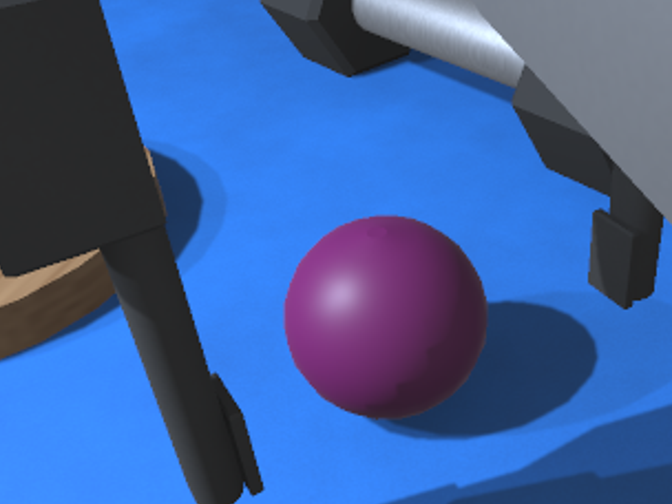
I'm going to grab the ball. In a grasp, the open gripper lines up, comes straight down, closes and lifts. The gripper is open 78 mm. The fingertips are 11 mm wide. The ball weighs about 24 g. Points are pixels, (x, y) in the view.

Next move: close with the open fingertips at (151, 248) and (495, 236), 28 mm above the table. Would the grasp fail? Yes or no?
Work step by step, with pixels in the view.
Way in: clear.
The fingers overlap it by 10 mm from their tips.
They only catch its edge, so the first finger pushes it aside.
Answer: Yes
